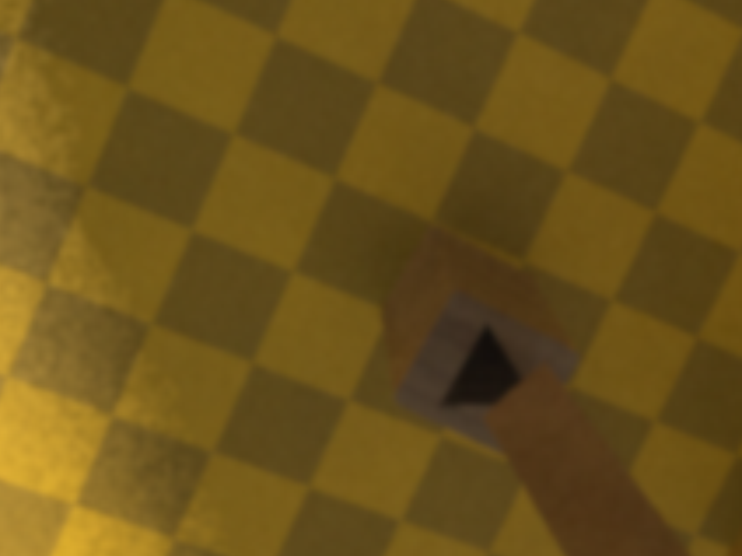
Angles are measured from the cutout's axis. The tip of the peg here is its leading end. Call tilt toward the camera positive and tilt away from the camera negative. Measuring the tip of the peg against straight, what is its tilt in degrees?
+5°
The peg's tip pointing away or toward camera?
toward
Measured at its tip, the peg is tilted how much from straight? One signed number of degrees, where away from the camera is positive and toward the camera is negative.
-5°
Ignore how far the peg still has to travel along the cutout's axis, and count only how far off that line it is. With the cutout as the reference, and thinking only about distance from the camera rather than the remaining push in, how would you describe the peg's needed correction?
Closer to the camera
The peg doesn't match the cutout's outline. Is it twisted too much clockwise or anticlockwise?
clockwise
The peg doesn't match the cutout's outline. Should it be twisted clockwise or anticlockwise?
anticlockwise
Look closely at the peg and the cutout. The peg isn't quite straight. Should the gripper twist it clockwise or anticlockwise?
anticlockwise
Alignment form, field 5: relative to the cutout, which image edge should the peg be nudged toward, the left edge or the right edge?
Left edge
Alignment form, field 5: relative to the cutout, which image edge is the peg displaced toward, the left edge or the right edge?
Right edge
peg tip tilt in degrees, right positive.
-5
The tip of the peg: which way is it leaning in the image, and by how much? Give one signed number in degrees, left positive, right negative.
5°
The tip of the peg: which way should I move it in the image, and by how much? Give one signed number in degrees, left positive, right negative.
-5°
